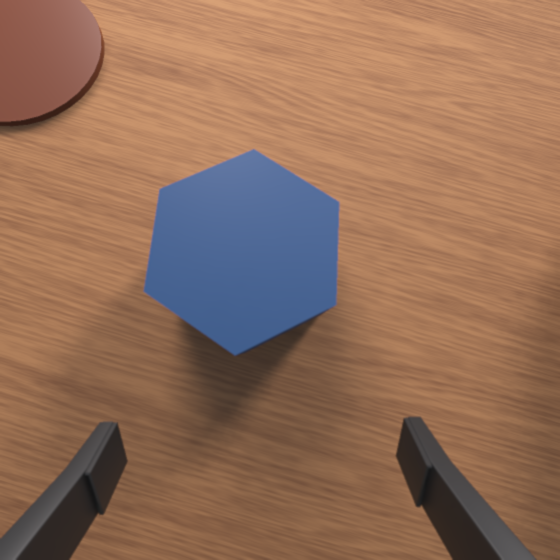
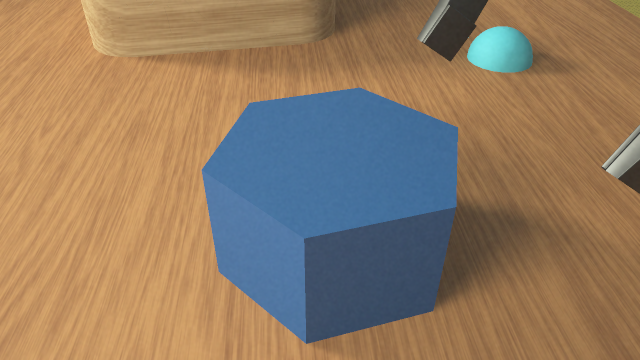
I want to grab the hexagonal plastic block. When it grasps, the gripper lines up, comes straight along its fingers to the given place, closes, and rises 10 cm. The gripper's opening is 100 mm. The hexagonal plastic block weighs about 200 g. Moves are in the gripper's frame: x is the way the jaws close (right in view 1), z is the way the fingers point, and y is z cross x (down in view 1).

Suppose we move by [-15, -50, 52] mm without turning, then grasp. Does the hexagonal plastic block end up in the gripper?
Yes.
